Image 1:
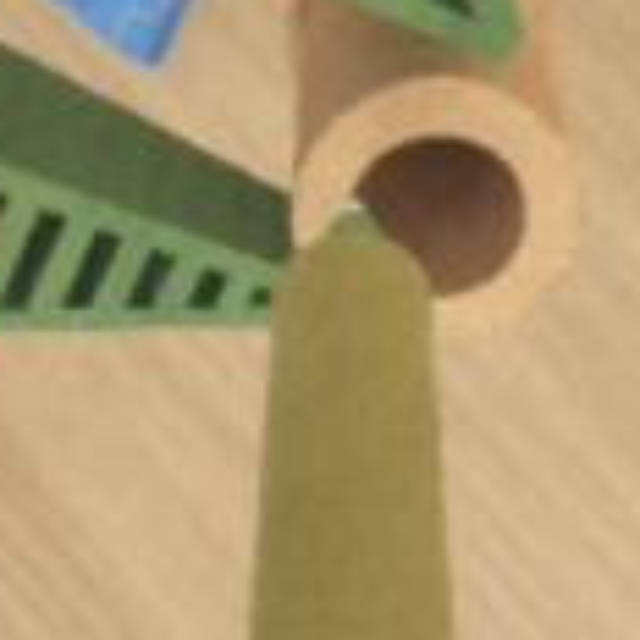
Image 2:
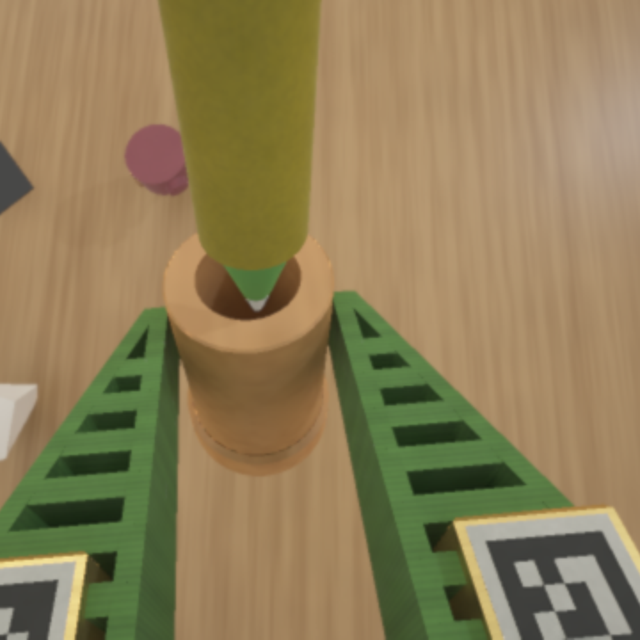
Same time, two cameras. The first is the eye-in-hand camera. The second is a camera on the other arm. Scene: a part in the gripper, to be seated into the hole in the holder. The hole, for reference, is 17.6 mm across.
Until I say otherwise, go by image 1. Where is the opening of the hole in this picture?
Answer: (436, 220)

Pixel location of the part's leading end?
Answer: (352, 206)

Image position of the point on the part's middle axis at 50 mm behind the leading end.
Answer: (351, 564)

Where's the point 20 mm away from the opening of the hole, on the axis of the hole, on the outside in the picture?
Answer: (447, 334)

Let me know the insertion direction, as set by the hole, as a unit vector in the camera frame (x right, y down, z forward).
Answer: [0.00, -0.67, 0.74]

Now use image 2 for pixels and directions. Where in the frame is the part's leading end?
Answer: (257, 306)

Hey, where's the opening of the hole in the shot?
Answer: (247, 275)

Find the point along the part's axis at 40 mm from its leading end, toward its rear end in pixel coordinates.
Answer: (242, 45)

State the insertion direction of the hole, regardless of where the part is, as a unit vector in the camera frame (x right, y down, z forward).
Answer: [0.06, 0.71, 0.70]

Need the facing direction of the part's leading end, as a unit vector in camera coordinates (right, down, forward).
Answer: [0.05, 0.71, 0.70]

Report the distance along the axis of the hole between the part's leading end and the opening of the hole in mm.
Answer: 3 mm

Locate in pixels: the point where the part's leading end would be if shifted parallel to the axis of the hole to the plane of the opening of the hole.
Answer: (258, 319)

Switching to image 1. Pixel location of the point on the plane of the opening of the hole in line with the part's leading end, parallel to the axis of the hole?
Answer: (352, 190)

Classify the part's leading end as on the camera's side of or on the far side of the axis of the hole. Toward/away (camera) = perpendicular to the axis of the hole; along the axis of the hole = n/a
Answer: Camera's side

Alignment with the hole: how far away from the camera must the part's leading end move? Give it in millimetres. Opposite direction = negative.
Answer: +4

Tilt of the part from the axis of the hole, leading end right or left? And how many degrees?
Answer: 0 degrees

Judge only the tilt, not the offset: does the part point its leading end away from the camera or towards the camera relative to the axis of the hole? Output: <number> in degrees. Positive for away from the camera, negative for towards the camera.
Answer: 0

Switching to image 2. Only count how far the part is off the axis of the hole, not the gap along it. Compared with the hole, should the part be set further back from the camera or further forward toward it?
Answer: Further back

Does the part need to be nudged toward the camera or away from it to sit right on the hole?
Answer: Away from it
